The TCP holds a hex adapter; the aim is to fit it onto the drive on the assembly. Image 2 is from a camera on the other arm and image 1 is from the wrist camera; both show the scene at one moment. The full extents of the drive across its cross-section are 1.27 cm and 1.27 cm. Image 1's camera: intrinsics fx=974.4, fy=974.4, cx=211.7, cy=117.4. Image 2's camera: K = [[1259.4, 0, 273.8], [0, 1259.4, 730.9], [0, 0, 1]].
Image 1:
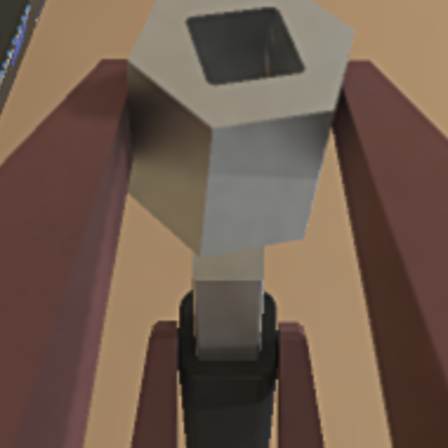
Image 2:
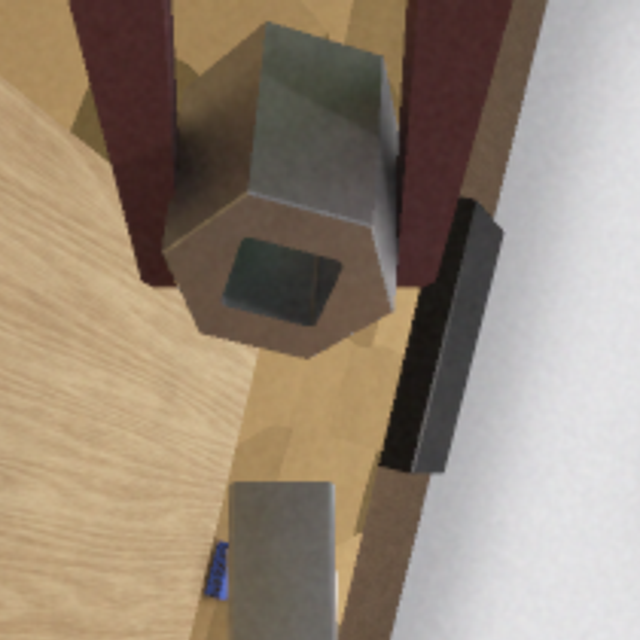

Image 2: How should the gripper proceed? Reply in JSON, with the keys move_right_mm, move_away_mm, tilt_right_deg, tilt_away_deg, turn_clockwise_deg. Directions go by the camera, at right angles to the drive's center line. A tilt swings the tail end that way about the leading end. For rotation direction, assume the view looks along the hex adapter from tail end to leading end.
{"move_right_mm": 0.1, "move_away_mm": 4.6, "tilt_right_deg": -4, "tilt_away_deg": -4, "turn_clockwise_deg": 15}
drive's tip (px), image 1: (228, 249)
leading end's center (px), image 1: (227, 177)
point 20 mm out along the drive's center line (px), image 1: (228, 185)
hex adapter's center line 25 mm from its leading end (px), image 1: (242, 59)
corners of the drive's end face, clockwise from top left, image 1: (193, 218), (263, 218), (264, 281), (191, 280)
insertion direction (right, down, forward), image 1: [0.01, 0.62, 0.79]
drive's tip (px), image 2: (281, 506)
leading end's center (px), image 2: (280, 284)
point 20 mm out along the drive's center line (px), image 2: (281, 366)
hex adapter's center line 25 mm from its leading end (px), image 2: (294, 135)
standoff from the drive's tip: 29.0 mm
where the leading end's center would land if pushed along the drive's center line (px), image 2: (280, 488)
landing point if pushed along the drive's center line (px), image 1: (227, 272)

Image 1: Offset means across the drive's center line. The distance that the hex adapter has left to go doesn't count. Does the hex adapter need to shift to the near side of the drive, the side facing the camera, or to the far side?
far

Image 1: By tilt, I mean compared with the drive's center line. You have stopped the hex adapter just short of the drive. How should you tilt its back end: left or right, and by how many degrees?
Left, 4°

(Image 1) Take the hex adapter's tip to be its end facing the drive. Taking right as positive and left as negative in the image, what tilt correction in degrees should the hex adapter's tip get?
4°
